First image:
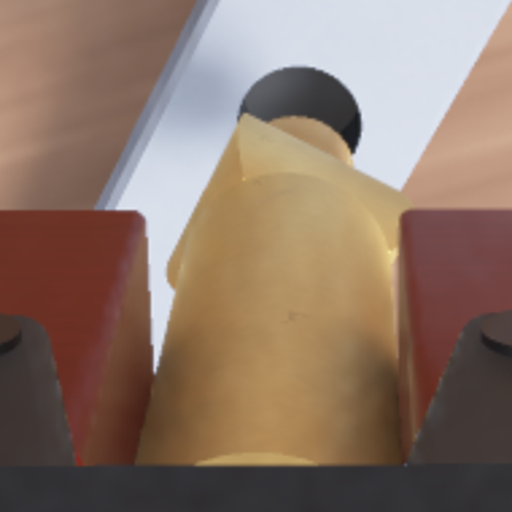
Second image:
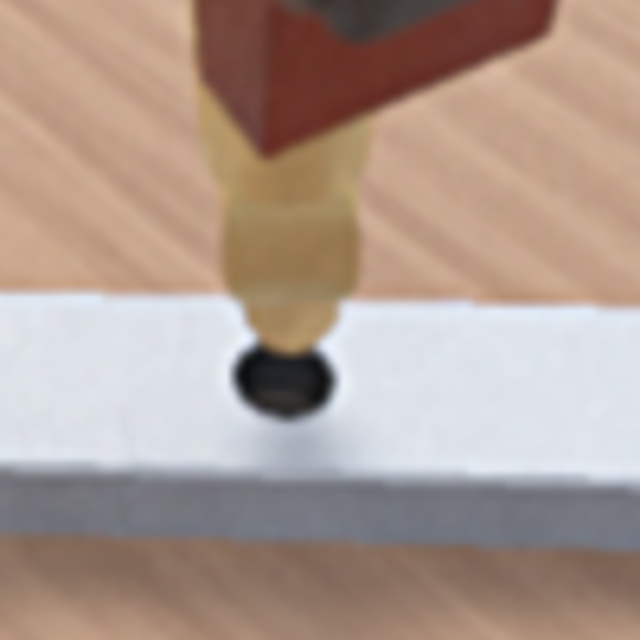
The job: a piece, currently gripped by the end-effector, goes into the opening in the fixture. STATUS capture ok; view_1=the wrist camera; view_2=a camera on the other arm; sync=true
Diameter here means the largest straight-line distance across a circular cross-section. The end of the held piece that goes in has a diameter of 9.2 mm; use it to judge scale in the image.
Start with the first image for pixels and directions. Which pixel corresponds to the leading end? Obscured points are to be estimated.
(295,172)
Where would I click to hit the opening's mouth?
(299,125)
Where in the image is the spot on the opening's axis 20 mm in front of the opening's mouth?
(291,229)
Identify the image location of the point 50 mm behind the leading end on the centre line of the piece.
(272,444)
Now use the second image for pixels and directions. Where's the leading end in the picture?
(291,311)
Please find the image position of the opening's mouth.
(284,377)
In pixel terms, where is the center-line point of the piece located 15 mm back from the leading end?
(288,204)
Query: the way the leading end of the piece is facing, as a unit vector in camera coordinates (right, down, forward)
[0.09, 0.63, 0.77]
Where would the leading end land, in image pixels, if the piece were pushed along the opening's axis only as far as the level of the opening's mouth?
(283,378)
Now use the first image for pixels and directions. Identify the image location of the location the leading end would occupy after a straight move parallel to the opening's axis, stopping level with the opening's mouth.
(299,124)
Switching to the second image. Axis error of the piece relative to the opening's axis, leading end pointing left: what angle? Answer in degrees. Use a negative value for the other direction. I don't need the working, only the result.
-5
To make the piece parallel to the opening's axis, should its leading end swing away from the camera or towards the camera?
towards
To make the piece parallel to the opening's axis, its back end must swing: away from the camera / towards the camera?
away
